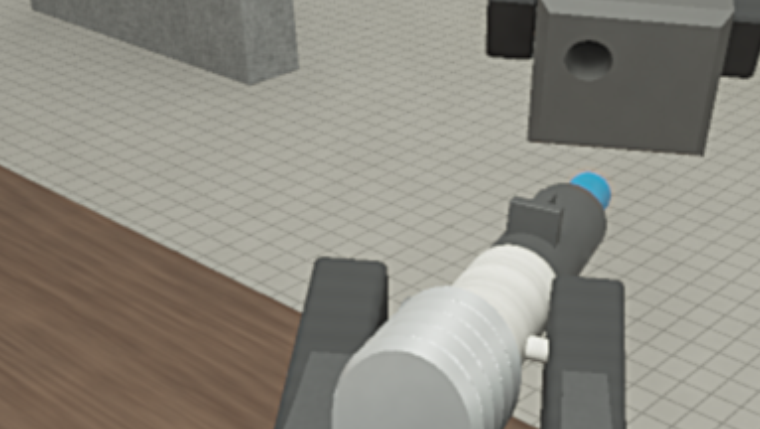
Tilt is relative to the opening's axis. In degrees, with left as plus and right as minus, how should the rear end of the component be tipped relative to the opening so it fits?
-14°
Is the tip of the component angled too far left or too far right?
Too far right
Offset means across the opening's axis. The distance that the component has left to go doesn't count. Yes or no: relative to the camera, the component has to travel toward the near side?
Yes
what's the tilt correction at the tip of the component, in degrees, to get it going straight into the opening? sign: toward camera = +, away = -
+22°
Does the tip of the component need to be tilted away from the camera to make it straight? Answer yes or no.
no
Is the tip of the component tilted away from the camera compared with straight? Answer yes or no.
yes
